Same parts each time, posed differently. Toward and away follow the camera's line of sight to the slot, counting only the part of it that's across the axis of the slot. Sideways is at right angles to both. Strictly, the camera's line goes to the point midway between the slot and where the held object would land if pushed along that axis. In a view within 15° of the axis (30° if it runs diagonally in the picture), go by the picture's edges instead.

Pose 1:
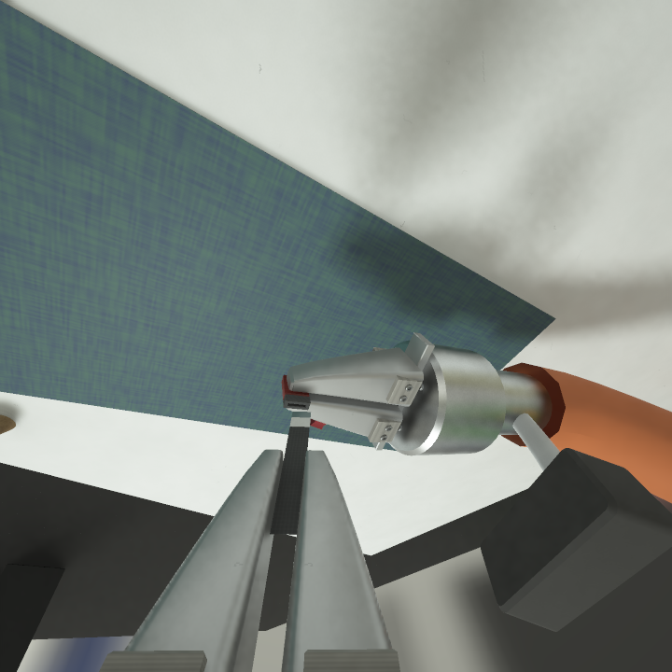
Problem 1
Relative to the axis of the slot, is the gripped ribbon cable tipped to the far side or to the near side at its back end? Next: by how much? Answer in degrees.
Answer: near side, 3°
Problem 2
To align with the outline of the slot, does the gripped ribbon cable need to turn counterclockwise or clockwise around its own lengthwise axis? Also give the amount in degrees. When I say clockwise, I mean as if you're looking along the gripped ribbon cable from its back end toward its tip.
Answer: clockwise, 15°
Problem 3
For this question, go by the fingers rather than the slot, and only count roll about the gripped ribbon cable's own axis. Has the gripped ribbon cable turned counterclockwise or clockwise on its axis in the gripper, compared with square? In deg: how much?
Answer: 0°
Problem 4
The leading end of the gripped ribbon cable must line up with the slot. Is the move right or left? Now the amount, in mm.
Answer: left, 1.8 mm
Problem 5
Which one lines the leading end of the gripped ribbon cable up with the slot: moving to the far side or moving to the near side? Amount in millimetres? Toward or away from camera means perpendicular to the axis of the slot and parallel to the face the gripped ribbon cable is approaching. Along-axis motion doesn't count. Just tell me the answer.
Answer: far side, 5.2 mm
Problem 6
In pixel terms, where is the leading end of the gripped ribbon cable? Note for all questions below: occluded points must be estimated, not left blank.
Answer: (301, 412)
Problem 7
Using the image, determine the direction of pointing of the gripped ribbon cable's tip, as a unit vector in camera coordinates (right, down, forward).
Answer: [-0.01, -0.43, 0.90]

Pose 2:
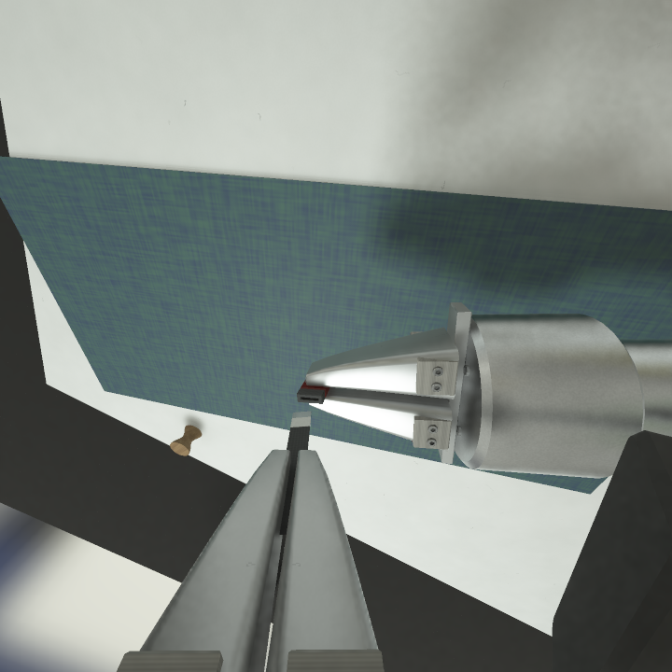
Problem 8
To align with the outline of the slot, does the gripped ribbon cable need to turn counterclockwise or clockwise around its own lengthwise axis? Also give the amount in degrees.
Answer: clockwise, 1°
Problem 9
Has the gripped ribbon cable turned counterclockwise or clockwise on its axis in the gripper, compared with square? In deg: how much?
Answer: counterclockwise, 7°
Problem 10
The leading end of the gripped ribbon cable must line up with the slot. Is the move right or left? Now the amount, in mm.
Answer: 0.0 mm
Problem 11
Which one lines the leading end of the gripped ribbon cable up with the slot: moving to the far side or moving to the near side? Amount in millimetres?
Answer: near side, 1.8 mm
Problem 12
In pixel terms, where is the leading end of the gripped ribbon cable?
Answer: (302, 412)
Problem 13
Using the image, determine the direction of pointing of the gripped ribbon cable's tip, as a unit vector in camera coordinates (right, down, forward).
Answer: [-0.01, -0.43, 0.90]

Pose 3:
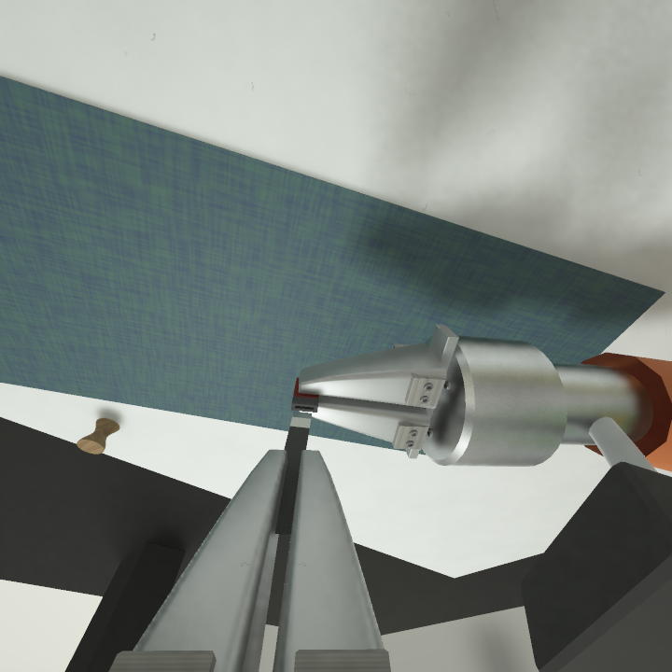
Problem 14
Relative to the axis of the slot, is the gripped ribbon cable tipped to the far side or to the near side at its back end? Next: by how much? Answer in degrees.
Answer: 0°
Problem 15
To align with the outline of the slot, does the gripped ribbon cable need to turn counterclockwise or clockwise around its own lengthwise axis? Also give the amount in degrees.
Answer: clockwise, 1°
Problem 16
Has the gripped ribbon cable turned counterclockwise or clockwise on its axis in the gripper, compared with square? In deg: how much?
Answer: clockwise, 4°
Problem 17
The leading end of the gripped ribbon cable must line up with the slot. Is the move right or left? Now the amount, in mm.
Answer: right, 0.6 mm
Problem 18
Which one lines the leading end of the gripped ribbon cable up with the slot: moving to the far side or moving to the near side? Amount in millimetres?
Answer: far side, 3.5 mm
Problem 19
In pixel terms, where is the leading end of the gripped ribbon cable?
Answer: (302, 412)
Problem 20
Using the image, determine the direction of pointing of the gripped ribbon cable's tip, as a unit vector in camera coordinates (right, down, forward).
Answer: [0.03, -0.42, 0.91]

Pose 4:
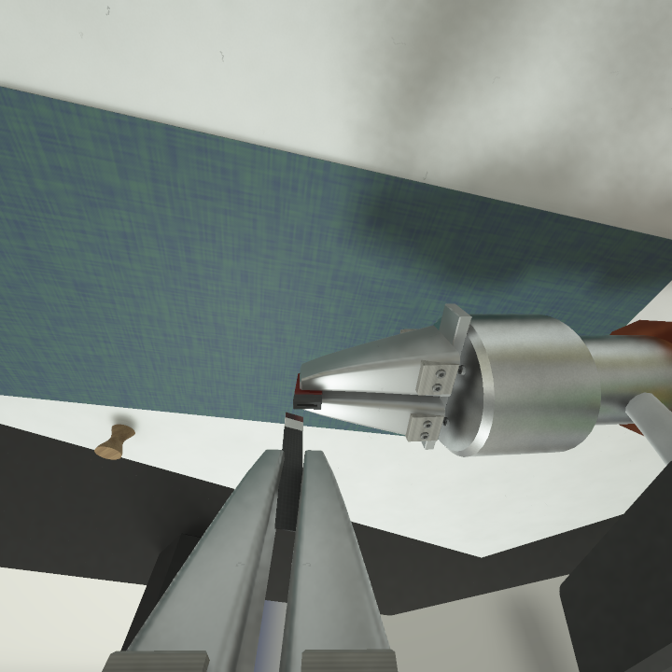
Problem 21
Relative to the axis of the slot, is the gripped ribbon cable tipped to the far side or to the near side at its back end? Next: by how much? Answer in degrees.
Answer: near side, 6°
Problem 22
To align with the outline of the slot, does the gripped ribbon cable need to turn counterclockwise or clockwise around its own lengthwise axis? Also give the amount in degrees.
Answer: counterclockwise, 22°
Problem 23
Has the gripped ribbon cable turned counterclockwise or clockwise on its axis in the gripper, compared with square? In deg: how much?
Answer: clockwise, 22°
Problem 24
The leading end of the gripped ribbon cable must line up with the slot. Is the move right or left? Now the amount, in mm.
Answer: right, 5.5 mm
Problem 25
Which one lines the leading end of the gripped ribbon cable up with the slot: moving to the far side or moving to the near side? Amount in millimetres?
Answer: near side, 6.5 mm
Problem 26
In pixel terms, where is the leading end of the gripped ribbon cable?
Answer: (294, 415)
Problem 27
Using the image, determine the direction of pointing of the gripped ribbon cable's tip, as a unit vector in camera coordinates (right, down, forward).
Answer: [-0.11, -0.38, 0.92]
